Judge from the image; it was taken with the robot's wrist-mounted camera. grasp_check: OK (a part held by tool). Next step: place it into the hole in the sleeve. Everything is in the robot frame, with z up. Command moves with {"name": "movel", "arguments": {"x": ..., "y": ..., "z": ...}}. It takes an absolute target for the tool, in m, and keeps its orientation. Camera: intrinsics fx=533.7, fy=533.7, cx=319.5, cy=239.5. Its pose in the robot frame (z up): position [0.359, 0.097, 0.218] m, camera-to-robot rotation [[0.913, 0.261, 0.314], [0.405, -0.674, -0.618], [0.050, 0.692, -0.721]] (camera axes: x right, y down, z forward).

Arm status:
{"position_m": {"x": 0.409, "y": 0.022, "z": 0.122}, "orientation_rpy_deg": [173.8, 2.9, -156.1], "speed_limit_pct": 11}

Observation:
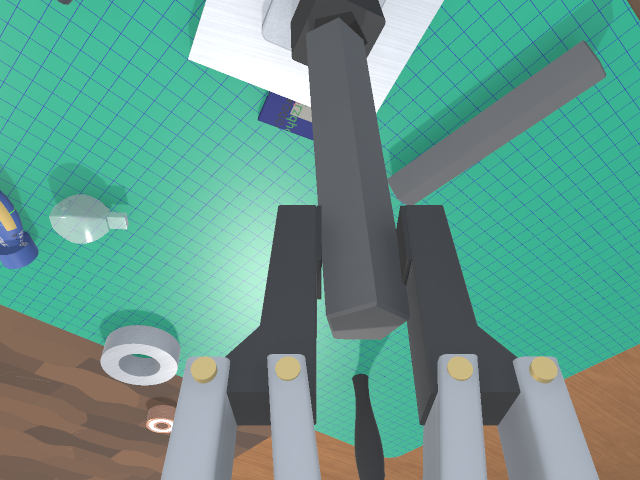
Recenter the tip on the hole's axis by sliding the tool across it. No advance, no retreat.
{"name": "movel", "arguments": {"x": 0.411, "y": 0.023, "z": 0.122}}
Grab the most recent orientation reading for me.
[173.8, 2.9, -156.1]
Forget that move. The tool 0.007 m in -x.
{"name": "movel", "arguments": {"x": 0.402, "y": 0.022, "z": 0.122}}
